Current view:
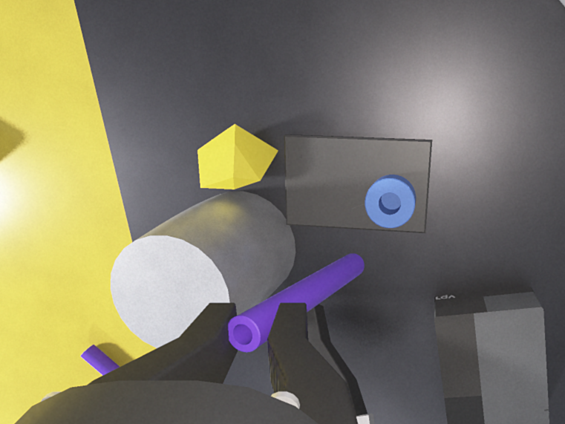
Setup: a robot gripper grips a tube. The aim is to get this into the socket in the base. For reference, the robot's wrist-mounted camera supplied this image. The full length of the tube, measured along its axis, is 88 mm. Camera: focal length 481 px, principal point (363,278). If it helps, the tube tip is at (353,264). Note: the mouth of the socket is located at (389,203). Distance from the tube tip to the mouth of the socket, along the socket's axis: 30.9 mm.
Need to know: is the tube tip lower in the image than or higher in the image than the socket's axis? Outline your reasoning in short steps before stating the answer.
Tip at (353,264), socket at (389,203)
Gap along the axis ≈ 30.9 mm
Pushed straight in, it lands at (363,245)
Its miss has a component of 43.1 px down in the image
Scale that way ≈ 2.05 px/mm
Offset = 43.1 / 2.05 = 21.0 mm
Answer: lower

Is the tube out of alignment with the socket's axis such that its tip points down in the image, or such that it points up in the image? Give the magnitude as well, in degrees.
5° down

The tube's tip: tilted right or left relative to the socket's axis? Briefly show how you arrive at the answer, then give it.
Tip at (353,264)
50 mm back along its center line: (304,295)
If it were straight, that would be at (329,310)
The difference has a component of 25.3 px left
At about 2.96 px/mm, that's 25.3 / 2.96 = 8.5 mm
Its back end leans asin(8.5 / 50) = 10° that way, so its tip points right
Answer: right
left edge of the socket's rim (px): (378,203)
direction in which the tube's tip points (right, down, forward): [0.31, -0.23, 0.92]
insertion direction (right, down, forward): [0.14, -0.32, 0.94]
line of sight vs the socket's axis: 11°
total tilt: 11°
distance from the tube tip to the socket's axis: 24.5 mm
